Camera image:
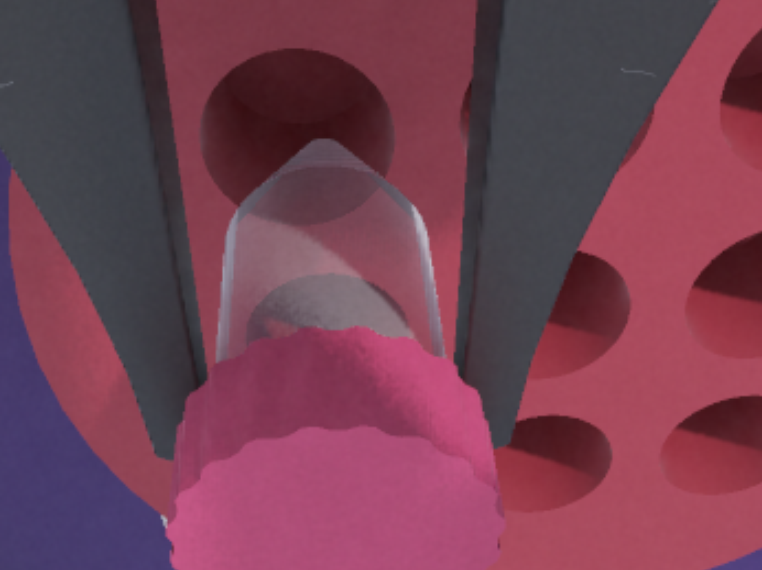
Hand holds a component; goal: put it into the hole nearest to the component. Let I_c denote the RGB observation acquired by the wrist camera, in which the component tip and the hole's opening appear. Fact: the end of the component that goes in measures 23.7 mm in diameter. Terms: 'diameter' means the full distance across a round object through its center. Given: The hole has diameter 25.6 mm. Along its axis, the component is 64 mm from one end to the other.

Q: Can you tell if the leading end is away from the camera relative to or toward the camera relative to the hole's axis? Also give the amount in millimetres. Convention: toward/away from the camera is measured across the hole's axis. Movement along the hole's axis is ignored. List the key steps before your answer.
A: Leading end at (324, 159), hole at (297, 143)
Gap along the axis ≈ 2.9 mm
Pushed straight in, it lands at (323, 147)
Its miss has a component of 4.5 px away from the camera
Scale that way ≈ 6.86 px/mm
Offset = 4.5 / 6.86 = 0.7 mm
=> Away, 0.7 mm

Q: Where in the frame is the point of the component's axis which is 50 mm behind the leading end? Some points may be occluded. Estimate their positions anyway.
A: (333, 432)

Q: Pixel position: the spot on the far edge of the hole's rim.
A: (300, 225)

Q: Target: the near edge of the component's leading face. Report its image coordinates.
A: (323, 138)

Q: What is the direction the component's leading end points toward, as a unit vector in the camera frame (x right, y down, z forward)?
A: [-0.05, -0.73, 0.68]

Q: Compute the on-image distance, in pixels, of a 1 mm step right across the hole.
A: 7.6
